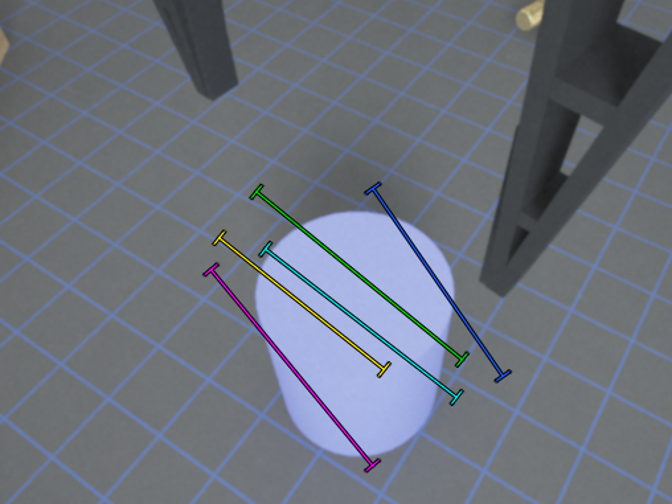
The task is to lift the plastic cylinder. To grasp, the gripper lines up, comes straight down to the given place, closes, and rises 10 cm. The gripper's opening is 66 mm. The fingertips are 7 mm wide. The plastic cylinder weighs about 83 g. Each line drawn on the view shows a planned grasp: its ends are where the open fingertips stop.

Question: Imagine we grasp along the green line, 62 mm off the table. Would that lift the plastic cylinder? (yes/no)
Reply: no
